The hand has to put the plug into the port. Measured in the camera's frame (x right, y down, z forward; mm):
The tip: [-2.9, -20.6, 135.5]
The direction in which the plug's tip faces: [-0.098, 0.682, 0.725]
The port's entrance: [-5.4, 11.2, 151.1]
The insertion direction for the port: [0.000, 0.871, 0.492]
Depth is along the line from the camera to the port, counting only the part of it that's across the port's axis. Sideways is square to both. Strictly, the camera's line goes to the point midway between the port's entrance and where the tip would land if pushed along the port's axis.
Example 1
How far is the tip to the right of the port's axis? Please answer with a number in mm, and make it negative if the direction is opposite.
2.6
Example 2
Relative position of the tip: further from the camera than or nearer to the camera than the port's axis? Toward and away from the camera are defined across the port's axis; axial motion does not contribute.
Further
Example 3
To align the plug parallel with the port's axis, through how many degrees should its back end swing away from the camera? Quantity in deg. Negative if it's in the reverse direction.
17
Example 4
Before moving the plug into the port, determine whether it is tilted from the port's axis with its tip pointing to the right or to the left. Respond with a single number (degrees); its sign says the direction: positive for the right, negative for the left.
-5
